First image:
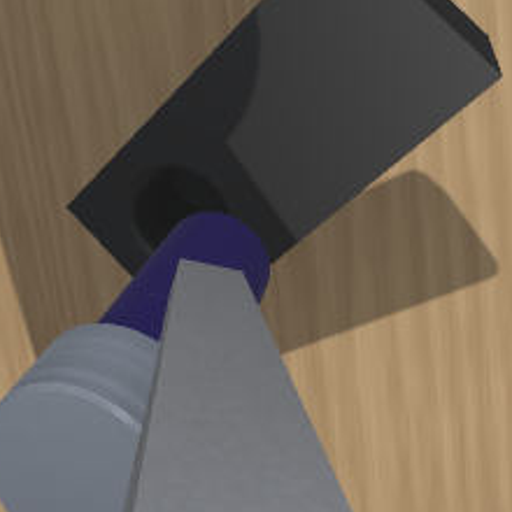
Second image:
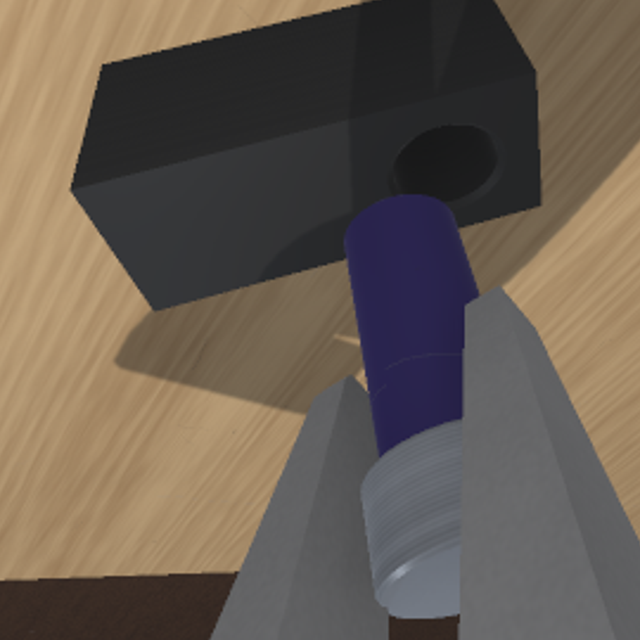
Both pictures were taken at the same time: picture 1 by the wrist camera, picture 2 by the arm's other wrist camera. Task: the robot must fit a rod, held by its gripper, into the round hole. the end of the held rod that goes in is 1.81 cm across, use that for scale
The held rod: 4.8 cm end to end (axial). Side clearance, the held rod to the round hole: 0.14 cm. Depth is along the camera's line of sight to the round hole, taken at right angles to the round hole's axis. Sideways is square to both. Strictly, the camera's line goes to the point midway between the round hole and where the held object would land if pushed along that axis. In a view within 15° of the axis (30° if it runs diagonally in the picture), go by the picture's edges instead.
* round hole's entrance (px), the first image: (178, 218)
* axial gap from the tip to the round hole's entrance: 17.4 mm
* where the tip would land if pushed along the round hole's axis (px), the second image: (380, 155)
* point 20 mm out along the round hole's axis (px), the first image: (136, 268)
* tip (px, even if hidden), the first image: (218, 259)

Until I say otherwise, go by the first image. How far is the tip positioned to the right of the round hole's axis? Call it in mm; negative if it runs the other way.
10.2

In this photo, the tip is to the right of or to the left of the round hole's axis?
right
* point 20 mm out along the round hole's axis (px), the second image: (477, 253)
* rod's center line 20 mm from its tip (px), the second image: (426, 340)
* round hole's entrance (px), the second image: (447, 170)
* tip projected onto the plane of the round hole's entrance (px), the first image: (246, 214)
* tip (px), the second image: (399, 229)

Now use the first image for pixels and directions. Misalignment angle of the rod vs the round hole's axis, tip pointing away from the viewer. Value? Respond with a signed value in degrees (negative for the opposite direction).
0
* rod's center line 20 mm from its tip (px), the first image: (175, 328)

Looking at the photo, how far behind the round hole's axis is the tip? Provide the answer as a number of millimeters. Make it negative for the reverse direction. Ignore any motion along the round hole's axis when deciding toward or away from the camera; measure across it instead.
-10.0

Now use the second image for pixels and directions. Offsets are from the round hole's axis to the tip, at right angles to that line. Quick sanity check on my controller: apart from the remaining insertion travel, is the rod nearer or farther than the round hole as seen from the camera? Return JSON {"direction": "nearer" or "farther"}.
{"direction": "nearer"}

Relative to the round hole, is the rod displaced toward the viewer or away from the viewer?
Toward the viewer
